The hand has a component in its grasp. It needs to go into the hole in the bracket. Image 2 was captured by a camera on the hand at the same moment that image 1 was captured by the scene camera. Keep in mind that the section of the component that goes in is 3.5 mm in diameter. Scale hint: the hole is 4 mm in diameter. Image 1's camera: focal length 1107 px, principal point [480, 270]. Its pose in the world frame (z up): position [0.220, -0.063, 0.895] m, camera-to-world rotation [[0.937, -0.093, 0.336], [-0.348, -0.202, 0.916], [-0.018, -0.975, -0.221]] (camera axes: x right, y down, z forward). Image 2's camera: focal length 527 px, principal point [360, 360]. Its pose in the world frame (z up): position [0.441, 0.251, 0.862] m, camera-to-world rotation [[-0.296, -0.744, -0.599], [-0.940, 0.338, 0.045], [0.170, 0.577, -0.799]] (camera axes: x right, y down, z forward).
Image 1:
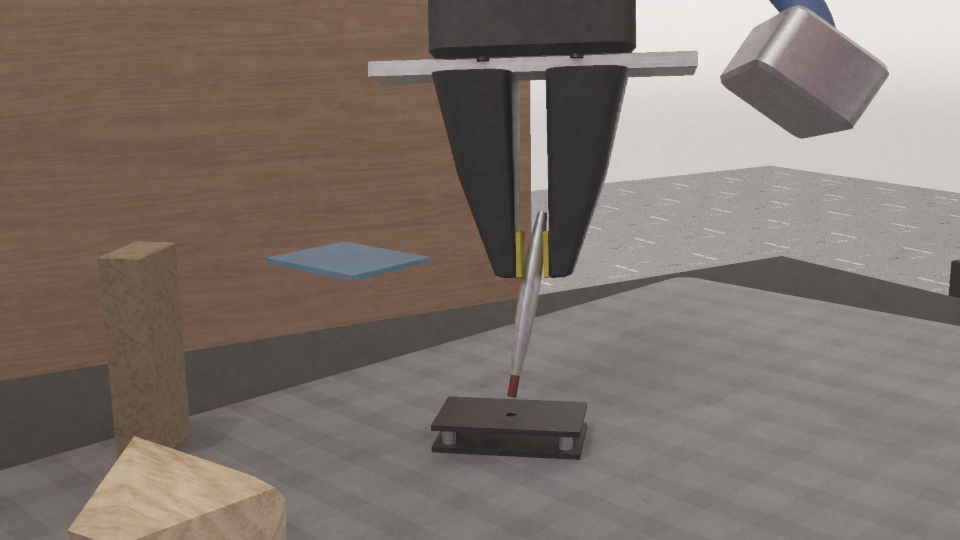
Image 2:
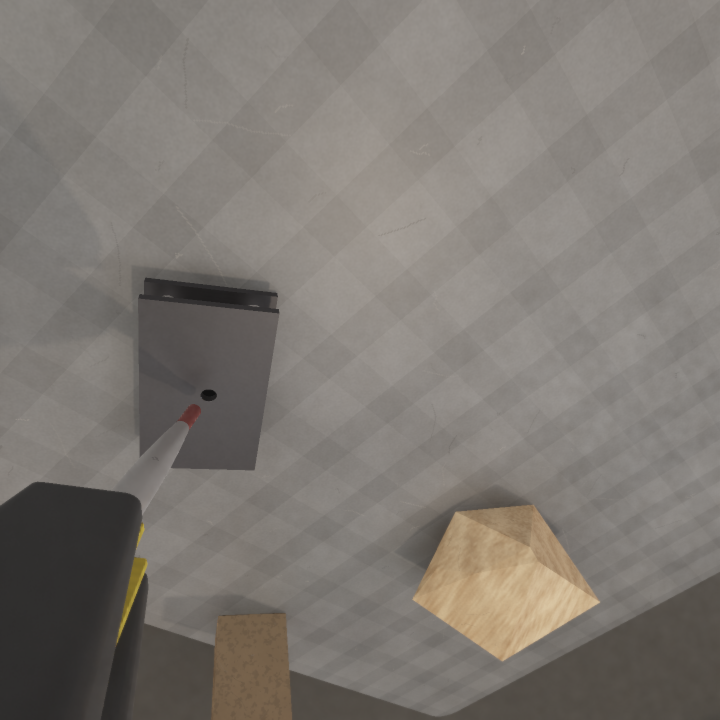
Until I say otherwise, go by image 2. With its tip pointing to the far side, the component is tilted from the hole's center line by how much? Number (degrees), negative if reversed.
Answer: 8
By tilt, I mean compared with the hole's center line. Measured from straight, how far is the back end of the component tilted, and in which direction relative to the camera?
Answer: 8°, toward the camera
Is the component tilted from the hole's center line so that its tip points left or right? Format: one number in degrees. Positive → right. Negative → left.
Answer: 17
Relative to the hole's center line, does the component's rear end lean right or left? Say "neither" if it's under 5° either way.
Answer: left
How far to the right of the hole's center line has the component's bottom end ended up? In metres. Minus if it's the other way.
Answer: -0.0031
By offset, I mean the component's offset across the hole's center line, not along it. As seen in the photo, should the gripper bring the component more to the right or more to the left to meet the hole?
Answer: It should bring it more to the right.
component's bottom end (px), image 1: [511, 397]
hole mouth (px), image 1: [511, 414]
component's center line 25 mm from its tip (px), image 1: [522, 330]
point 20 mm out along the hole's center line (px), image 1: [510, 362]
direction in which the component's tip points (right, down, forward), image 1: [-0.17, 0.99, -0.04]
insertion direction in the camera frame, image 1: [0.02, 0.98, 0.22]
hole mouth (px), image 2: [208, 395]
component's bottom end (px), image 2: [194, 409]
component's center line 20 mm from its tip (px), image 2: [160, 456]
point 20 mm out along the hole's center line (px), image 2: [203, 450]
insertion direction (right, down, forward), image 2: [-0.17, -0.58, 0.80]
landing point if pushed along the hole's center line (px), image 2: [196, 395]
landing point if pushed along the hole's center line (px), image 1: [511, 411]
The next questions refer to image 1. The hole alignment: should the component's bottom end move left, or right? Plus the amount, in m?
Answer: 0.0002 m left
